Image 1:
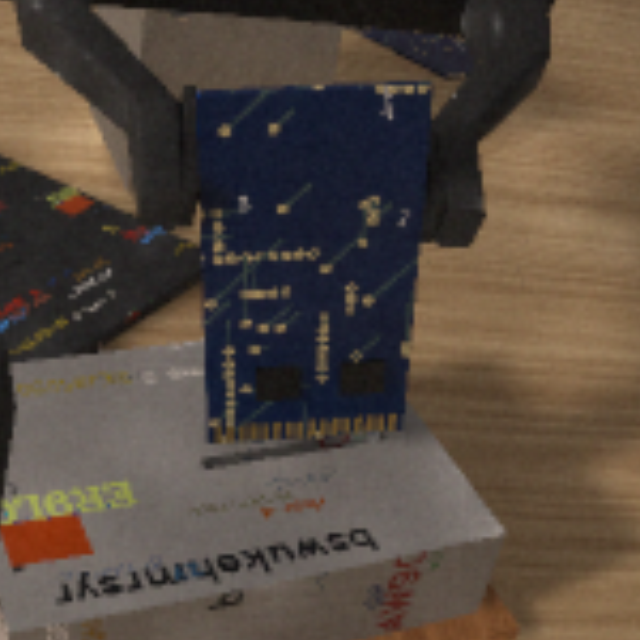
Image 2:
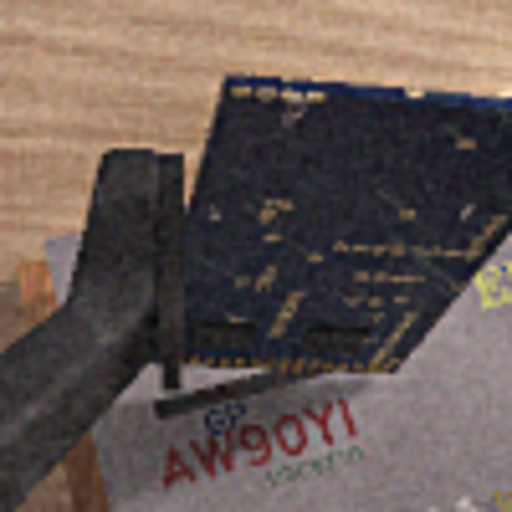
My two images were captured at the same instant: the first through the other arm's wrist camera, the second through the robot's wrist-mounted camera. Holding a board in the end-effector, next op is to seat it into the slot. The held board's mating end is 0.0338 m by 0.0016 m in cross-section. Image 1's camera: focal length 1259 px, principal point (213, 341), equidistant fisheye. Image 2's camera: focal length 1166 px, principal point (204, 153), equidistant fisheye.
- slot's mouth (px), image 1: (296, 449)
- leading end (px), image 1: (305, 435)
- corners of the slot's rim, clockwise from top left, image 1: (199, 458), (380, 429), (387, 439), (205, 469)
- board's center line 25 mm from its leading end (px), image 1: (309, 319)
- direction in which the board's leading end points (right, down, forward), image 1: [0.02, 0.79, 0.62]
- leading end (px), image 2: (272, 364)
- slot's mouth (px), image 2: (278, 377)
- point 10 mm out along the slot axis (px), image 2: (283, 354)
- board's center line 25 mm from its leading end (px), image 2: (314, 291)
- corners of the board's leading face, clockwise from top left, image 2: (147, 353), (393, 363), (394, 374), (146, 364)
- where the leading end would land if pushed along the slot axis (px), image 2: (271, 373)
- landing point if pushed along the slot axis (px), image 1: (302, 451)
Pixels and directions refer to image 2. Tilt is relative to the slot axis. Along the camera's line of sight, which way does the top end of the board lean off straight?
Away from the camera
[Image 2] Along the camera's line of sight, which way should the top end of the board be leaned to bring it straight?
Toward the camera
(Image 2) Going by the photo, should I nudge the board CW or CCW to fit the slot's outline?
Nudge it 16° CCW.
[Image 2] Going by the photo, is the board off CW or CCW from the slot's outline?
It's off 16° CW.
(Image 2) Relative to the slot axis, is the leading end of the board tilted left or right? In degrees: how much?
7° left
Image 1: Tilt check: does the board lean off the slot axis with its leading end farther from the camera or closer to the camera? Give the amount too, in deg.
4° farther
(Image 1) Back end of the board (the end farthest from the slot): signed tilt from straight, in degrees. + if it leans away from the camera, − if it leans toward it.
-4°
